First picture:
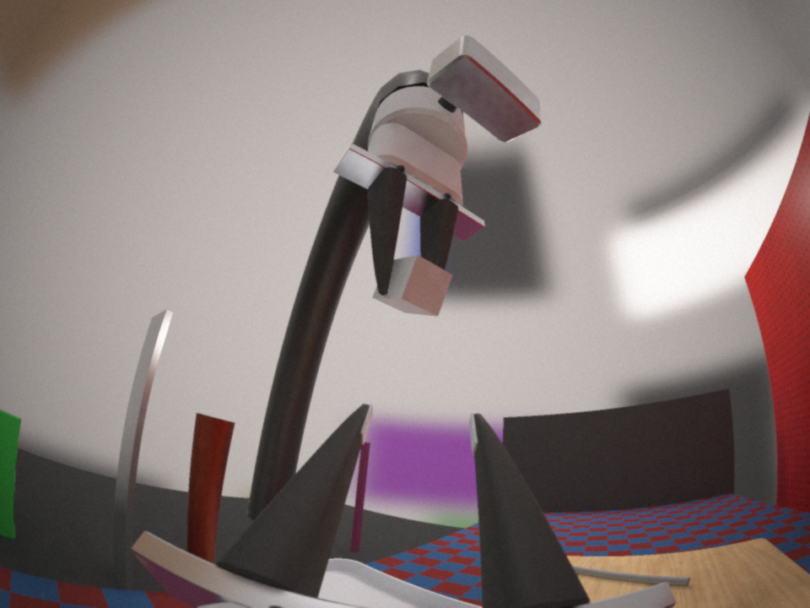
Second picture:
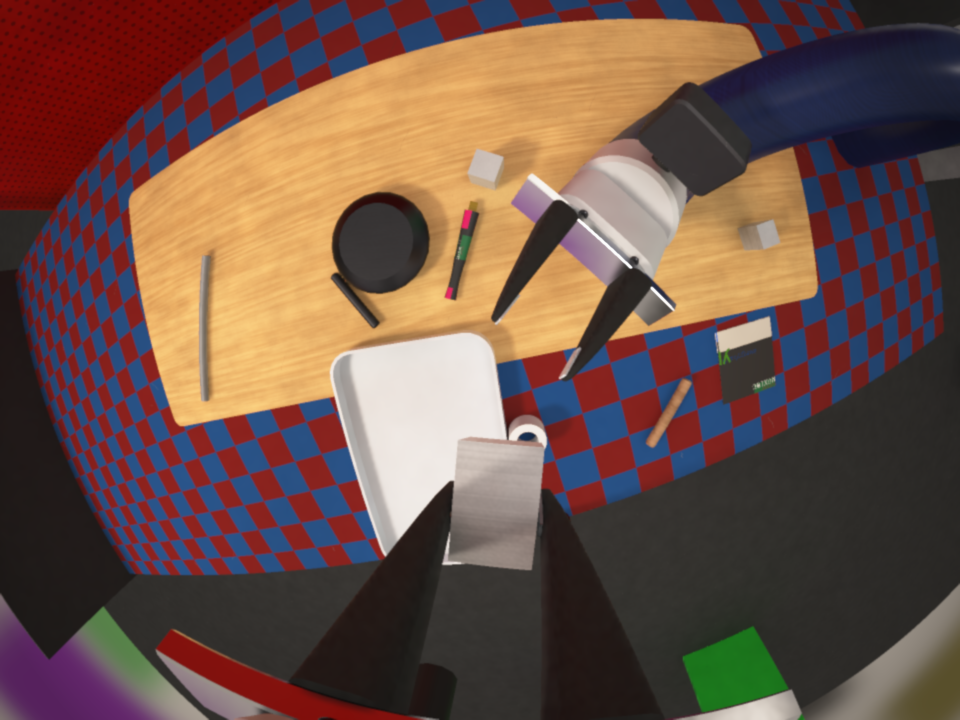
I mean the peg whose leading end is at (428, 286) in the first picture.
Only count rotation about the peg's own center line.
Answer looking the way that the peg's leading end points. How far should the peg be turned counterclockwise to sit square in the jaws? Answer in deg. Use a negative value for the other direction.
-3
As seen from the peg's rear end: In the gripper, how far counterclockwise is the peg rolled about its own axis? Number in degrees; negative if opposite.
3
